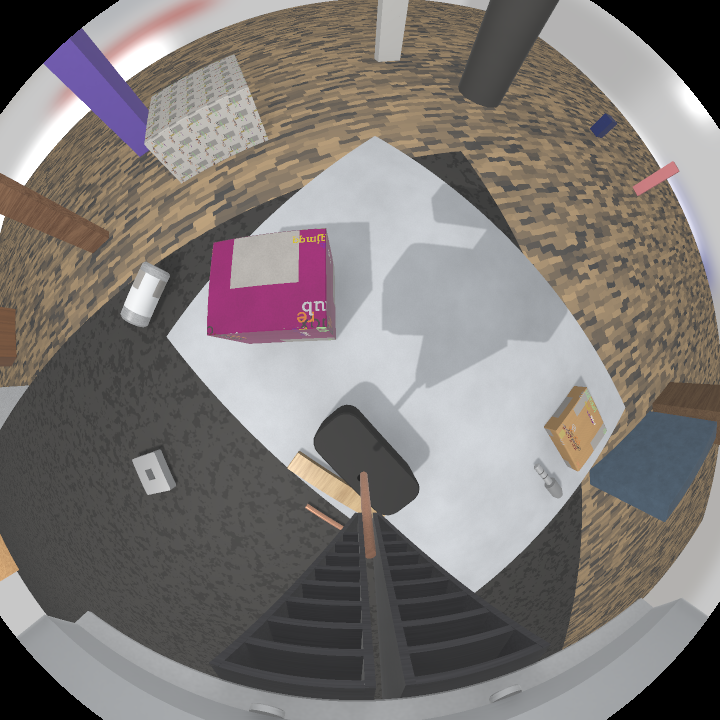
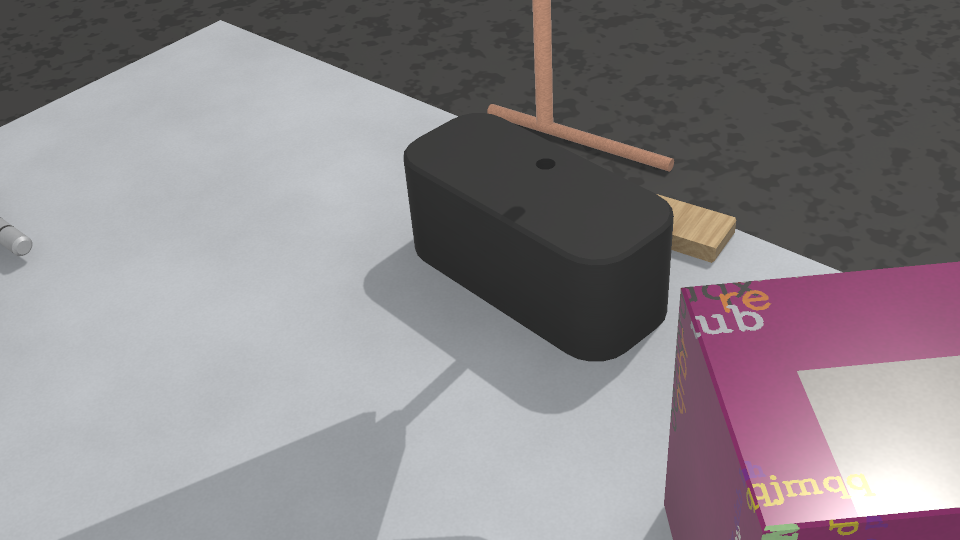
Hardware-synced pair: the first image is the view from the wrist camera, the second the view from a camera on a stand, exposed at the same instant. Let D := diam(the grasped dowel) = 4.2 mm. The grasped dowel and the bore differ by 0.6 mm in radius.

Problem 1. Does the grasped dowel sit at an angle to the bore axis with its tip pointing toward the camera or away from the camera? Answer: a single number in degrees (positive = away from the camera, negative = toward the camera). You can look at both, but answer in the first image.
0.0
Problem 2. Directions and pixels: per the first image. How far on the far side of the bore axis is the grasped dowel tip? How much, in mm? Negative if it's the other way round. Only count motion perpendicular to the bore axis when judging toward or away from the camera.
-10.3
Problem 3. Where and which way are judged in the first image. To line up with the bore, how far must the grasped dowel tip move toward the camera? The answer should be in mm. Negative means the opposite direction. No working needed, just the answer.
-10.3
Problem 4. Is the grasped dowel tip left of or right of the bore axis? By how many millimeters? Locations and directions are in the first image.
right, 1.4 mm
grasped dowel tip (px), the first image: (363, 475)
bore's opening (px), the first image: (361, 477)
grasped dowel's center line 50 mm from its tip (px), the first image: (367, 524)
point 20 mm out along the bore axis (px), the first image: (362, 491)
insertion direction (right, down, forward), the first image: [0.00, 0.00, 1.00]
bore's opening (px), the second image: (545, 163)
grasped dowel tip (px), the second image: (544, 121)
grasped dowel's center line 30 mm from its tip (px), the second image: (541, 9)
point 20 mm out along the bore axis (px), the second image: (543, 98)
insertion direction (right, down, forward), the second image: [0.06, 0.77, 0.64]
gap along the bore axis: 19.5 mm
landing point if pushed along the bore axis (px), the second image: (546, 186)
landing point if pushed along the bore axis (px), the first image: (362, 462)
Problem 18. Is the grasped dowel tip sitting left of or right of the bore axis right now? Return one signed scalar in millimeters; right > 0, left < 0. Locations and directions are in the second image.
+0.1
